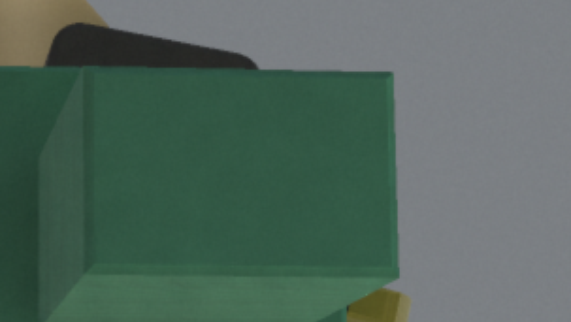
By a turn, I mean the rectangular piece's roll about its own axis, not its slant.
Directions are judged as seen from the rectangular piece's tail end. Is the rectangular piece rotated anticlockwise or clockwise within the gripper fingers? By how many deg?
Clockwise, 14 degrees

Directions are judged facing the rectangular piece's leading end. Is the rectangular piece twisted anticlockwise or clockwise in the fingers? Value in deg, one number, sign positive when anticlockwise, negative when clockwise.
14
